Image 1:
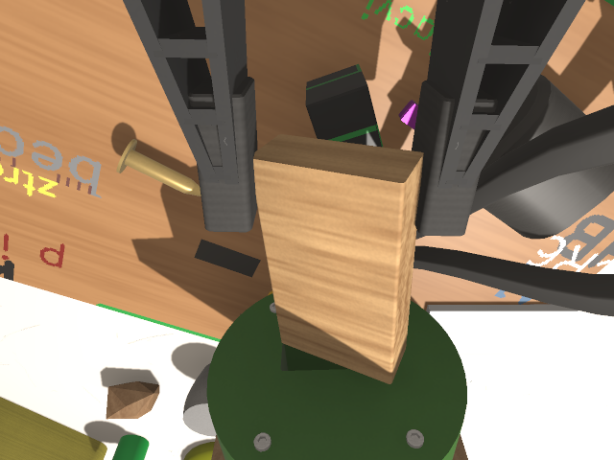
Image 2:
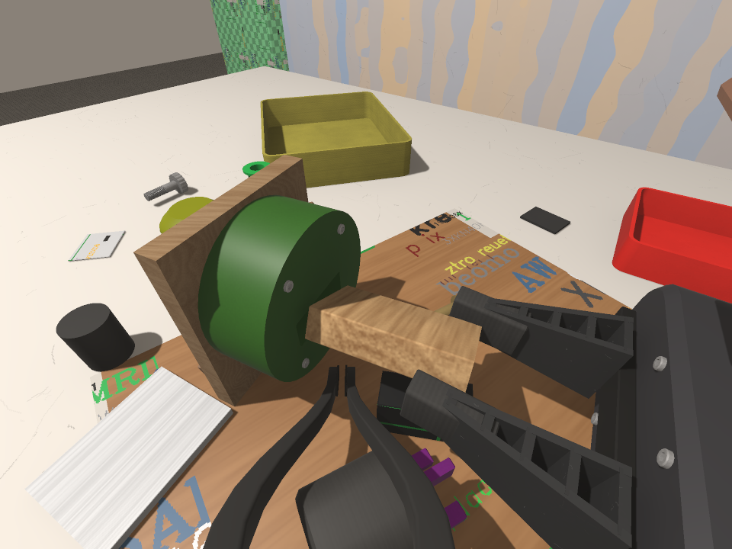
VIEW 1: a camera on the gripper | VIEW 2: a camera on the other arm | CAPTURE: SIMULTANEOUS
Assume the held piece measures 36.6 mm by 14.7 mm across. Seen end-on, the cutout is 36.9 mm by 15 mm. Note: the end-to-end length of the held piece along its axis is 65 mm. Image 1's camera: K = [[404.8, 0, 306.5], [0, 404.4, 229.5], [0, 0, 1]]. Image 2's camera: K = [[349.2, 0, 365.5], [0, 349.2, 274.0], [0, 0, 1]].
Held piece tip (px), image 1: (342, 344)
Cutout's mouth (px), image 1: (338, 349)
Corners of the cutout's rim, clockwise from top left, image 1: (283, 333), (391, 330), (399, 367), (280, 371)
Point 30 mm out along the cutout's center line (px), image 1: (337, 280)
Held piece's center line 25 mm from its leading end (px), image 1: (339, 285)
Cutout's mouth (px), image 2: (321, 307)
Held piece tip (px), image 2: (328, 309)
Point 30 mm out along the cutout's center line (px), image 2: (380, 329)
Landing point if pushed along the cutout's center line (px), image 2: (319, 306)
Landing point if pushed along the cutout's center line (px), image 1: (342, 354)
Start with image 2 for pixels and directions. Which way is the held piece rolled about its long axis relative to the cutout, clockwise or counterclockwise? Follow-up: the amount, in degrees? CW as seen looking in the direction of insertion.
28° clockwise
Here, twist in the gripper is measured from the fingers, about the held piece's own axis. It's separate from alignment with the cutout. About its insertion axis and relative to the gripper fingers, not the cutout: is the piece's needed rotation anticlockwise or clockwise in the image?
anticlockwise
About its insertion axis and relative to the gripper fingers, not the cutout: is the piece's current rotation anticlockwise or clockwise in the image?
clockwise
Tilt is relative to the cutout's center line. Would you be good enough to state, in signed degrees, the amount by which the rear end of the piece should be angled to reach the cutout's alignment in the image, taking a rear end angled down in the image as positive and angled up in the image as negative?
+2°
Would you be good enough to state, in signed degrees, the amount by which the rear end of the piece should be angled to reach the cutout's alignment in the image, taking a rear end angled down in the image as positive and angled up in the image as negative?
+2°
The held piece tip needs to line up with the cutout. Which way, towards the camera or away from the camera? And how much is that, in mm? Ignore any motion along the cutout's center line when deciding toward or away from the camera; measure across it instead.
2.2 mm away
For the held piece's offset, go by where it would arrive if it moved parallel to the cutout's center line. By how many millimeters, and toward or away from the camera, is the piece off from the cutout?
2.2 mm toward the camera.
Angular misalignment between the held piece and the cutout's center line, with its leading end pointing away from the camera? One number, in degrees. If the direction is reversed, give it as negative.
0
